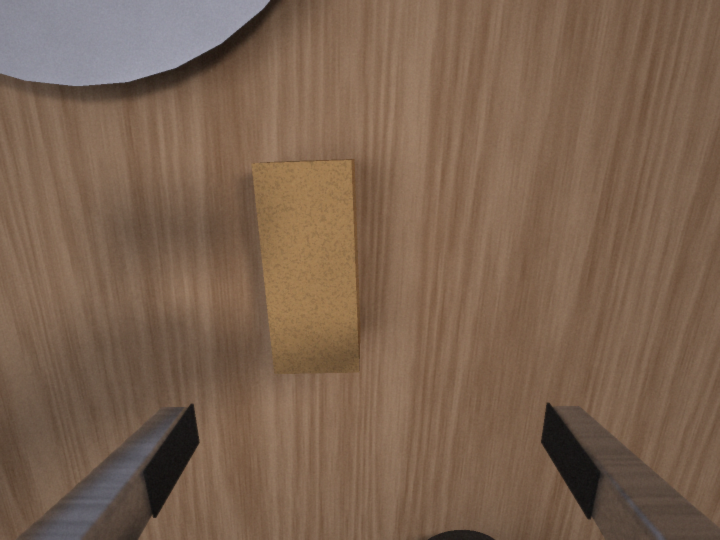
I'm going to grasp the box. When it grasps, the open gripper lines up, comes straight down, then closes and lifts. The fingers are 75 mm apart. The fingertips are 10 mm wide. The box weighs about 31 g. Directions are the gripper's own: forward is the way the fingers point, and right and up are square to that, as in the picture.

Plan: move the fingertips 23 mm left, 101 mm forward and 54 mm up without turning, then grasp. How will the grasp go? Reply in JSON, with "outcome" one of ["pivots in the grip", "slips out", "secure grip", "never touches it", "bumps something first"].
{"outcome": "secure grip"}

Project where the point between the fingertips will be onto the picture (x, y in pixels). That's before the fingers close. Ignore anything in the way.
(311, 160)
